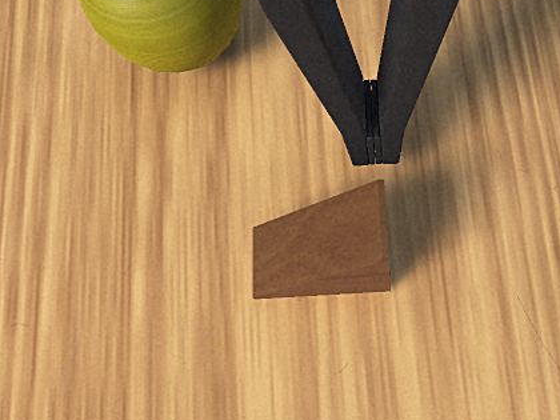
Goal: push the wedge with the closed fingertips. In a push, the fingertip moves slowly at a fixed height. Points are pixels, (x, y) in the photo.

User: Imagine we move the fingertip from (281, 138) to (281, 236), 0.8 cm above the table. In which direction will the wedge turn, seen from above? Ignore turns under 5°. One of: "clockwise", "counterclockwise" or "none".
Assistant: counterclockwise
